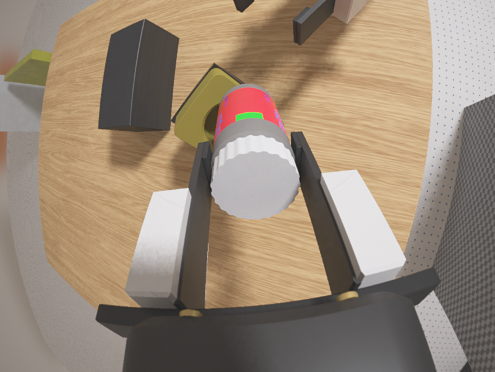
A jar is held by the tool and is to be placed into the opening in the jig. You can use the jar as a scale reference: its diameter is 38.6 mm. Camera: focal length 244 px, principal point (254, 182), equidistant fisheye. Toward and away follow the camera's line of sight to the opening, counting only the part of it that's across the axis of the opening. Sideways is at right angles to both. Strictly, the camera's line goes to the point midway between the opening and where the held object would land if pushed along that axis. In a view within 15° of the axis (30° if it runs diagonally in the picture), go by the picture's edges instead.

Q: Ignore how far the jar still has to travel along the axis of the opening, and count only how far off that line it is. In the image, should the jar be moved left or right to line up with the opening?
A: Left

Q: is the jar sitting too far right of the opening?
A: yes

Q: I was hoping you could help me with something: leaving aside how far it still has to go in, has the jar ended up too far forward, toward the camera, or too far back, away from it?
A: forward

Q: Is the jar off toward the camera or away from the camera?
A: toward the camera

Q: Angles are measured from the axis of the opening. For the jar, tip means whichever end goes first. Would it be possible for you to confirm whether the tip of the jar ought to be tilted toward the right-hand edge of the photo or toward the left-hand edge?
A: It ought to be tilted toward the left-hand edge.

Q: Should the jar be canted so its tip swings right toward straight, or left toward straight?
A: Left

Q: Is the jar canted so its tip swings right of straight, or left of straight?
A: Right
